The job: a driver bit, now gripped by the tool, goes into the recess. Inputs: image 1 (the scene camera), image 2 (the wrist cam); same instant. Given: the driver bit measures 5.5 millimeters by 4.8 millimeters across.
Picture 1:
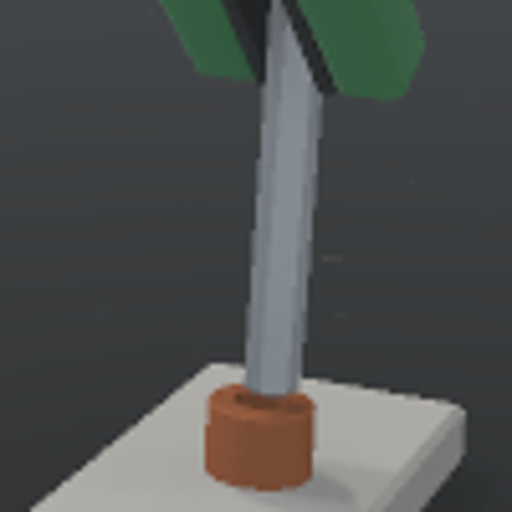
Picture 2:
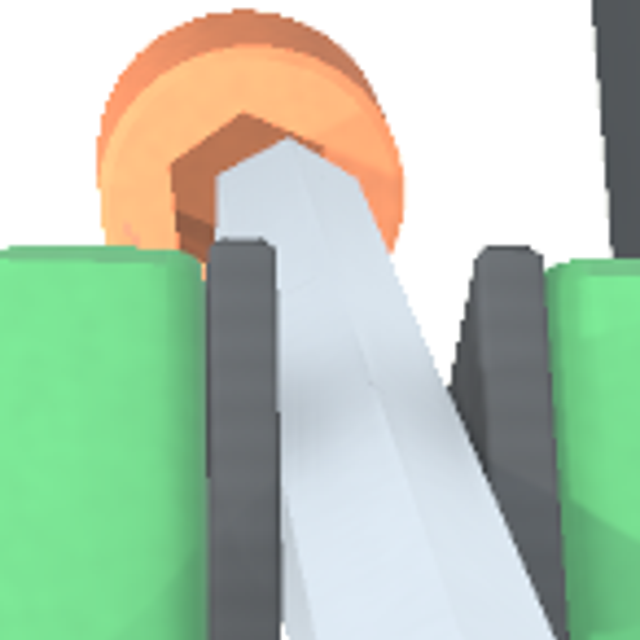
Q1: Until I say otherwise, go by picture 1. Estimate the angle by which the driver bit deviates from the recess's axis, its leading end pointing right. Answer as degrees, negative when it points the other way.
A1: -1
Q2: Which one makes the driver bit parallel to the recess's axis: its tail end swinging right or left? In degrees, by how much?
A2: left, 1 degree
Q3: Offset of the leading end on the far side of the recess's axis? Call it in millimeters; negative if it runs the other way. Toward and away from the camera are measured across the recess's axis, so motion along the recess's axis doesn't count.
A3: -0.6
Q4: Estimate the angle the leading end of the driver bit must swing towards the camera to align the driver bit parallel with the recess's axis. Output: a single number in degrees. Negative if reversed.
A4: -3
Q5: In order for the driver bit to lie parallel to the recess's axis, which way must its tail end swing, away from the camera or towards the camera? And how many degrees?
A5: towards, 3 degrees
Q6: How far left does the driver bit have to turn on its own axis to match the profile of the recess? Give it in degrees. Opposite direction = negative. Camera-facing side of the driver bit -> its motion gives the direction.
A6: -8
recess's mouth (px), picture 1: [261, 399]
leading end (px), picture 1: [271, 390]
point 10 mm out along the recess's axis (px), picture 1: [267, 304]
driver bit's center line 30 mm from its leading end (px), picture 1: [293, 93]
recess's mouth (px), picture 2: [252, 199]
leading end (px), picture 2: [285, 214]
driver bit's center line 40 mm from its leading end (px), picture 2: [380, 531]
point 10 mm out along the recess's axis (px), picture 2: [267, 270]
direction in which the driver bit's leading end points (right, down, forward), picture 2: [0.04, -0.19, 0.98]
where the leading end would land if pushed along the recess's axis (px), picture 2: [282, 205]
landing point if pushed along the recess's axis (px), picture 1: [270, 402]
